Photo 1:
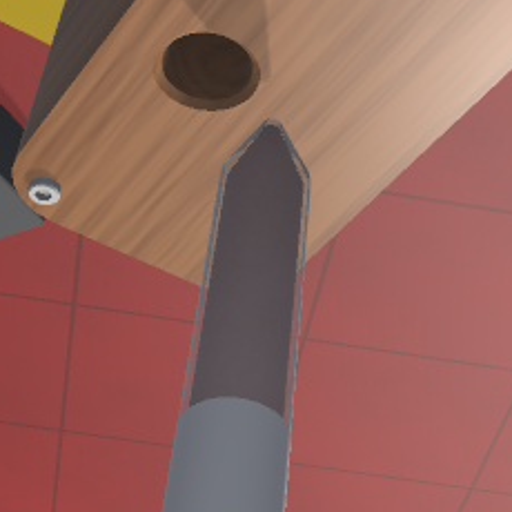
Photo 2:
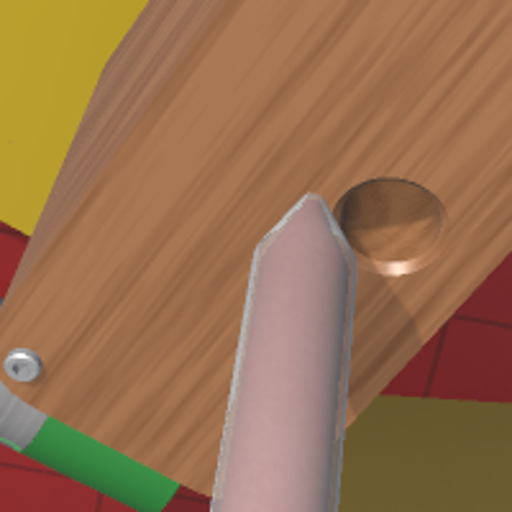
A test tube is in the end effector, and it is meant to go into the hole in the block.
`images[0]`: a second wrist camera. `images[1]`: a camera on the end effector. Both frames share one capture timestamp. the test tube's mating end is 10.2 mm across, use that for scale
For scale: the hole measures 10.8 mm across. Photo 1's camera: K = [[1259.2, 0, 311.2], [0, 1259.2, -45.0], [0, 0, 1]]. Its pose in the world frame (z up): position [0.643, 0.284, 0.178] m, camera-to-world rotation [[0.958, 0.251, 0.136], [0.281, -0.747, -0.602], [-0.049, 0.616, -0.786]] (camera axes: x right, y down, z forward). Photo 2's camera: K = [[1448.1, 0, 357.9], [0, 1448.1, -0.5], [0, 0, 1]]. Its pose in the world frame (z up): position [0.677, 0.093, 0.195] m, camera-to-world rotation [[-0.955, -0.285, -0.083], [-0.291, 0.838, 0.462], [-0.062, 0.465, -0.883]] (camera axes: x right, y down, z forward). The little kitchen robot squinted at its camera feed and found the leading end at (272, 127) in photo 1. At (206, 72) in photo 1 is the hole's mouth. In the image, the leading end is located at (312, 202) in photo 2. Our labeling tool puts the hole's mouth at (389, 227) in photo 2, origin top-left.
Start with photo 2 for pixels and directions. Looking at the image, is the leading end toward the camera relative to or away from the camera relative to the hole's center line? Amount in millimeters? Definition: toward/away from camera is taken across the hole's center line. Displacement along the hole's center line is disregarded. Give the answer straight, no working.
Toward, 4.5 mm

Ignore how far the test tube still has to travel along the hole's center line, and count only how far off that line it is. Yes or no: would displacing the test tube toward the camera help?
No

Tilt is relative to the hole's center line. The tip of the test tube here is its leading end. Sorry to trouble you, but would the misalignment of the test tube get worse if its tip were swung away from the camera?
No

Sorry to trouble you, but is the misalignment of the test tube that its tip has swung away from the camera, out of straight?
No
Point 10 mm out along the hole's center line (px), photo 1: (195, 134)
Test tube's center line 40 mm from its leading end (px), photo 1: (235, 419)
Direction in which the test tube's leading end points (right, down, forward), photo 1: [0.06, -0.54, 0.84]
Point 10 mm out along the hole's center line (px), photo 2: (385, 288)
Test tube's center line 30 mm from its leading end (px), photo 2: (283, 437)
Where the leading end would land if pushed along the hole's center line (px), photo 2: (315, 183)
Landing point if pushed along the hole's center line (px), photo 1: (274, 106)

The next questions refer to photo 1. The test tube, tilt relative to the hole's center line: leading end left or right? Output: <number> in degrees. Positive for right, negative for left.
+1

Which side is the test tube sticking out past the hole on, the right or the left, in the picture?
right

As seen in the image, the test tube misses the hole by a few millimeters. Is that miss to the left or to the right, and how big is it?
To the right, 8.4 mm
